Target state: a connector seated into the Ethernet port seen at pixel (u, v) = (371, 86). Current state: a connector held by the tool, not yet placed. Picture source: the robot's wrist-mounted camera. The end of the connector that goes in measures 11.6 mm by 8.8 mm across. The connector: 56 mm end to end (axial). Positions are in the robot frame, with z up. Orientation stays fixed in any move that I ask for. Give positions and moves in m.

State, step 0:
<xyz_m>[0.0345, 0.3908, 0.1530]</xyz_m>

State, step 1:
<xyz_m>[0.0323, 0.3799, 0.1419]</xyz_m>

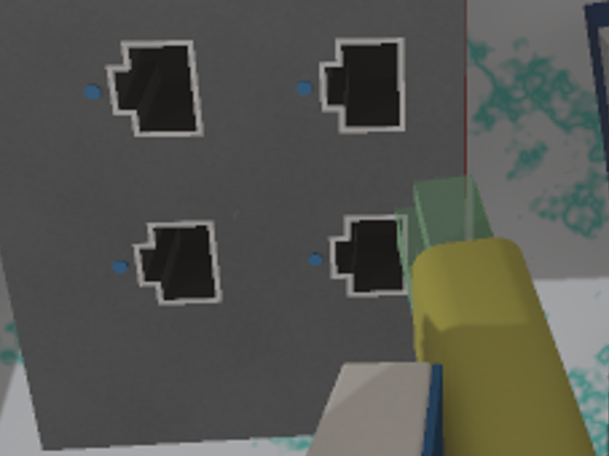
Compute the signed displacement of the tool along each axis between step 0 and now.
[-0.0022, -0.0109, -0.0111]
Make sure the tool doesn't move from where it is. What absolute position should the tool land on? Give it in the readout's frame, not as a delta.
[0.0323, 0.3799, 0.1419]
